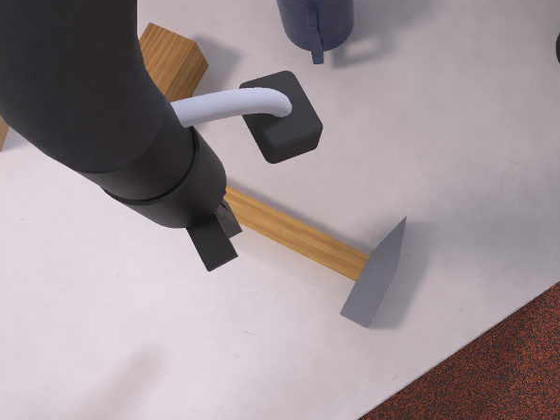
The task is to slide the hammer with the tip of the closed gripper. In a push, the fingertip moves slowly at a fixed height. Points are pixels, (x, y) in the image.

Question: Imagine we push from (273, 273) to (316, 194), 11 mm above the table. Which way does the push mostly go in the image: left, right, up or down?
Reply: up

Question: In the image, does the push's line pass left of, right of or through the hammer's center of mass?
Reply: Left of it

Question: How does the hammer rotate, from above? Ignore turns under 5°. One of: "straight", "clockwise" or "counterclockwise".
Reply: clockwise
